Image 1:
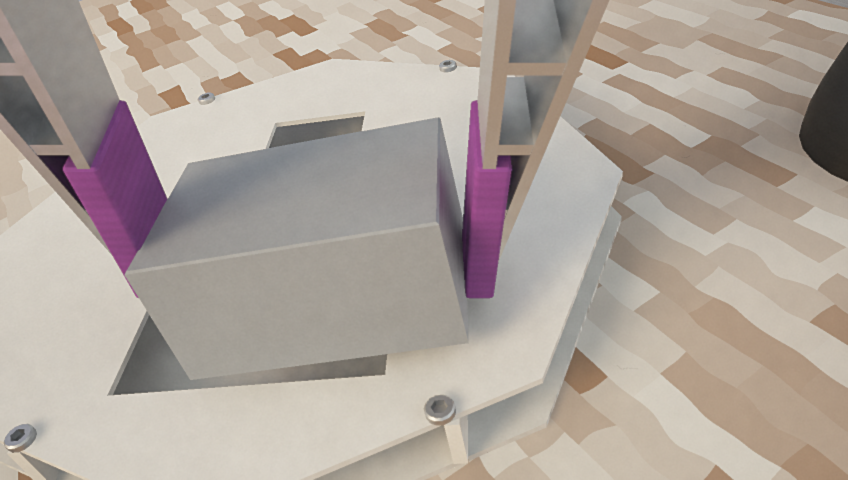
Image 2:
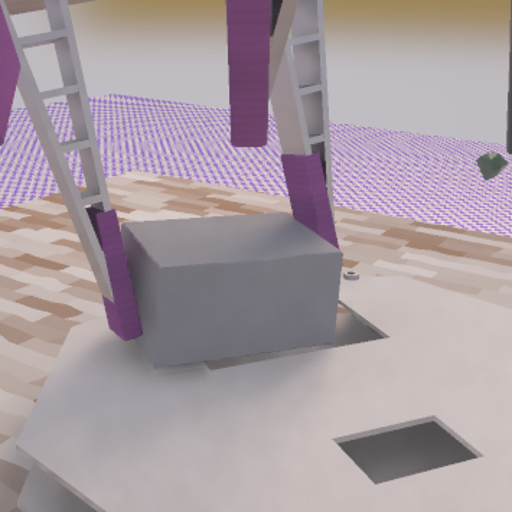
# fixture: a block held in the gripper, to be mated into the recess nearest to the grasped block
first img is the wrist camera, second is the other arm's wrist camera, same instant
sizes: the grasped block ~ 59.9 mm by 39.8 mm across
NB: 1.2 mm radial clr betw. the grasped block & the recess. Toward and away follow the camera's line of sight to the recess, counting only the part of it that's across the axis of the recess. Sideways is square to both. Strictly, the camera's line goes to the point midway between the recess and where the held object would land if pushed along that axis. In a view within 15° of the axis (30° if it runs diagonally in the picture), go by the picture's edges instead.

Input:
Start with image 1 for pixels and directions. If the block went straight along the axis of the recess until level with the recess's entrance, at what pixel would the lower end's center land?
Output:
(340, 306)
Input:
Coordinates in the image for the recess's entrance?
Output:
(263, 312)
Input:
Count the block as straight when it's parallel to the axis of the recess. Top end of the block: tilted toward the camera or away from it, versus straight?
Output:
Away
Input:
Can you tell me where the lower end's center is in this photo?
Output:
(337, 298)
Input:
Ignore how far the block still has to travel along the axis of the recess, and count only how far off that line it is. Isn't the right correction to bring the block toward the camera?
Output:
No
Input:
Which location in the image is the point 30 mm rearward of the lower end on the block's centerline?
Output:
(295, 191)
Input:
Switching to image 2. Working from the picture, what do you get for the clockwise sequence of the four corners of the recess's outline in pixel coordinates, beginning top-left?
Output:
(167, 317), (328, 292), (390, 337), (210, 370)
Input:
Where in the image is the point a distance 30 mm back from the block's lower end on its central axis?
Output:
(230, 238)
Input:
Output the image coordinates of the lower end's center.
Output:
(222, 327)
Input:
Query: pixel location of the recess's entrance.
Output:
(276, 327)
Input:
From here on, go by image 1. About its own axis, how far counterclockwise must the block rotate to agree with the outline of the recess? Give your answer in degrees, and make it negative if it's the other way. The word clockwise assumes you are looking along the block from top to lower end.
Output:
-1
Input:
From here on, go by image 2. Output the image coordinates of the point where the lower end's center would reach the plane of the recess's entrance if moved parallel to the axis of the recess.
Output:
(222, 335)
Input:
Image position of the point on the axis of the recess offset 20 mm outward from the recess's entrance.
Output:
(277, 268)
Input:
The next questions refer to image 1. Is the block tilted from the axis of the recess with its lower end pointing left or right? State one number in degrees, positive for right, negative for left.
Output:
1
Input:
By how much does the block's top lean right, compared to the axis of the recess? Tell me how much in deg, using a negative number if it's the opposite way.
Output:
-1
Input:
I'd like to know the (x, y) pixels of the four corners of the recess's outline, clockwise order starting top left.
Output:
(168, 264), (398, 241), (385, 374), (106, 395)
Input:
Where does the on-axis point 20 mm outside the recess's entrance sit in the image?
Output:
(234, 250)
